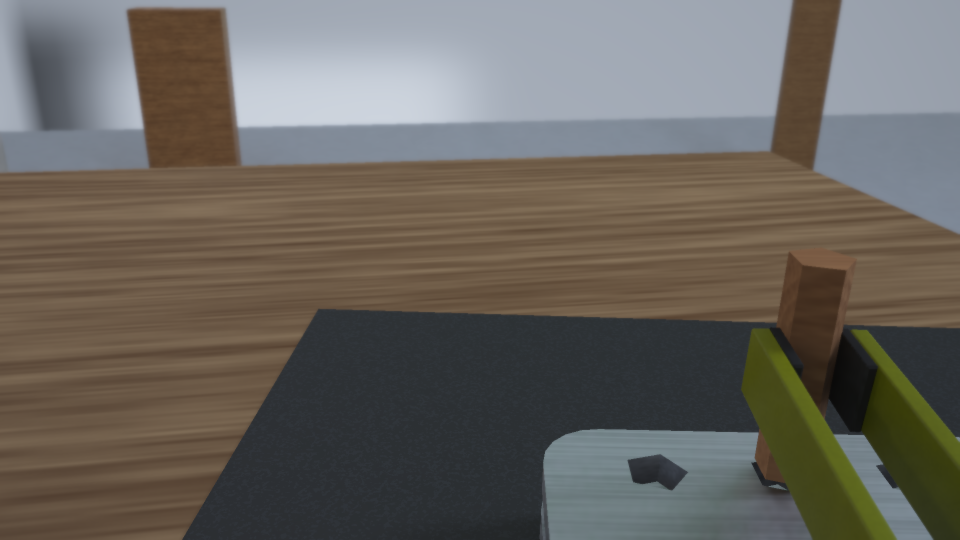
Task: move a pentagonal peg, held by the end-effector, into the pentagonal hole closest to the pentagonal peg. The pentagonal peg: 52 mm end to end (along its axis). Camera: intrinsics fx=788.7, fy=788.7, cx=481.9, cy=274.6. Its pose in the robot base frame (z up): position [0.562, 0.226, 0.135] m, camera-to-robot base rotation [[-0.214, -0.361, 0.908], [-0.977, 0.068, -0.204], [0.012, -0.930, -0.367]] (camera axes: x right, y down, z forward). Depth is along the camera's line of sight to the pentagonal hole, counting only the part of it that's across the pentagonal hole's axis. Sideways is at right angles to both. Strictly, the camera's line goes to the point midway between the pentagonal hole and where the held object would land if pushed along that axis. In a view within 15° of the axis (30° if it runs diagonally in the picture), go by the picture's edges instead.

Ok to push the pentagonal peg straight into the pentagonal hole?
Yes. It's lined up and straight, so push it straight in.

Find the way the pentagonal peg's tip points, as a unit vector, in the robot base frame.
[0.01, 0.00, -1.00]

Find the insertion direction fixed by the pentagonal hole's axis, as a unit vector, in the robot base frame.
[0.00, 0.00, -1.00]

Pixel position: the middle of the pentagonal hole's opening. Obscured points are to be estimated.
[782, 474]

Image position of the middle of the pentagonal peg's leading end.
[784, 468]

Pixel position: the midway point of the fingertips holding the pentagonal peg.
[801, 358]

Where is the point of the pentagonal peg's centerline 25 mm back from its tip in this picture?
[801, 374]

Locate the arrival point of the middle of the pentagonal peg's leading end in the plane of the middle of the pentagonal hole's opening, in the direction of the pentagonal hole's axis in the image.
[783, 474]
